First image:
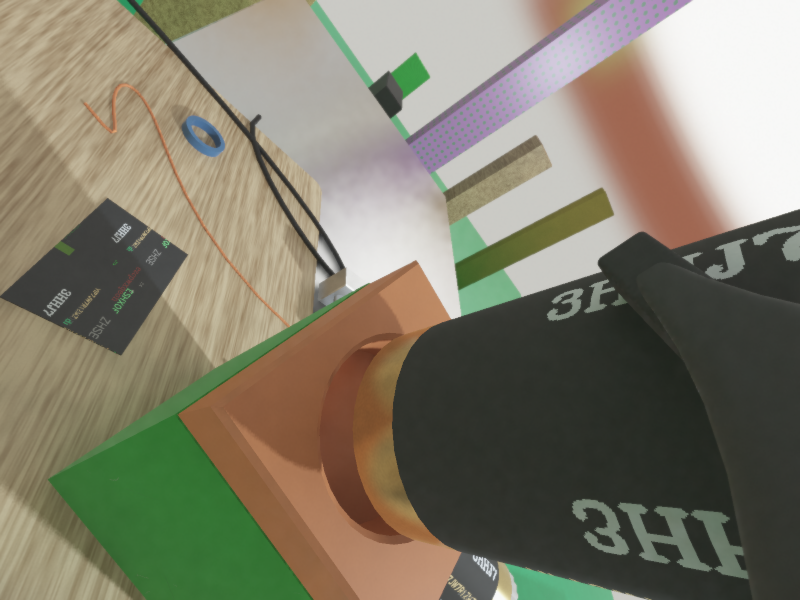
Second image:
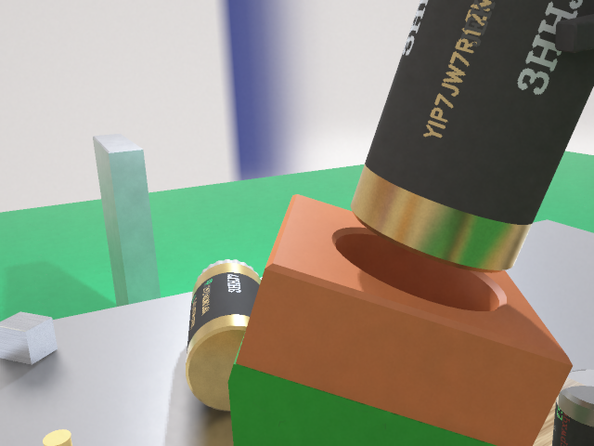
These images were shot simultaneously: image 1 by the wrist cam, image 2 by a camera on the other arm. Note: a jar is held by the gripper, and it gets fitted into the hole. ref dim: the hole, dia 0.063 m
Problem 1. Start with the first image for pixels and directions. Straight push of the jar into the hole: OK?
Yes. It's lined up and straight, so slide it straight in.
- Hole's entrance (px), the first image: (404,428)
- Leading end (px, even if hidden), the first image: (428,427)
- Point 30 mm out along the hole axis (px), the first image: (474,425)
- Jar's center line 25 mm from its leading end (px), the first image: (493,424)
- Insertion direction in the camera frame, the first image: [-0.66, 0.28, 0.70]
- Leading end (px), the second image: (428,236)
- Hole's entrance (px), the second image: (417,264)
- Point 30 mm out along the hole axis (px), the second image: (447,189)
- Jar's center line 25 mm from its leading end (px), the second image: (453,171)
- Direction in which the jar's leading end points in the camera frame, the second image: [-0.29, 0.91, 0.29]
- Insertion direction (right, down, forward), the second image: [-0.29, 0.91, 0.29]
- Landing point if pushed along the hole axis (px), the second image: (417,264)
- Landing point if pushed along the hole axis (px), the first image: (404,428)
